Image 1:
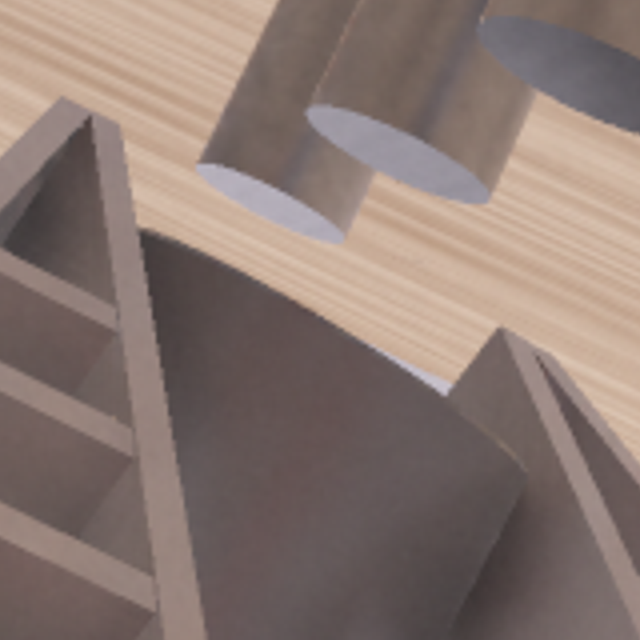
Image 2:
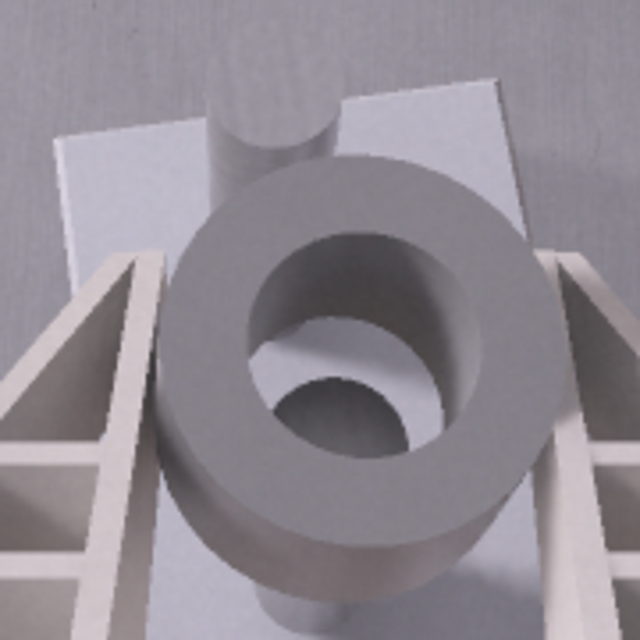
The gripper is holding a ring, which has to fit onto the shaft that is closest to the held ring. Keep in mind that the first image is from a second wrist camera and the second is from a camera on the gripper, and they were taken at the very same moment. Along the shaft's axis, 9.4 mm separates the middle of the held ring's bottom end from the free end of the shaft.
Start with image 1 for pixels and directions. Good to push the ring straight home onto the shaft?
Not yet. Swing the ring's tail end 4 deg to the right, pivoting on its leading end. Then slide it straight on.
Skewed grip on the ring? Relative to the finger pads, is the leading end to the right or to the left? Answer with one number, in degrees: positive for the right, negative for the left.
+6
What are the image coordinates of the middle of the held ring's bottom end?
(316, 347)
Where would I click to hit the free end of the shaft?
(397, 155)
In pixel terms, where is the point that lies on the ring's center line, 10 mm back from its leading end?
(201, 553)
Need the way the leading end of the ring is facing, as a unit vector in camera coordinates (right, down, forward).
[0.52, -0.81, 0.27]
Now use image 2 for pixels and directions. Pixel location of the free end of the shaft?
(334, 450)
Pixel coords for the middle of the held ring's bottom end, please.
(337, 418)
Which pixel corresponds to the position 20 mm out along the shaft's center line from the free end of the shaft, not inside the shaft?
(351, 364)
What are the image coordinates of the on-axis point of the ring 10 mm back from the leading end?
(357, 363)
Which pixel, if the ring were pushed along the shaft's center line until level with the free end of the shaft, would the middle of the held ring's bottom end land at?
(330, 455)
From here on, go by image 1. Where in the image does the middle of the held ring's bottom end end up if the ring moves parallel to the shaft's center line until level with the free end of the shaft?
(404, 158)
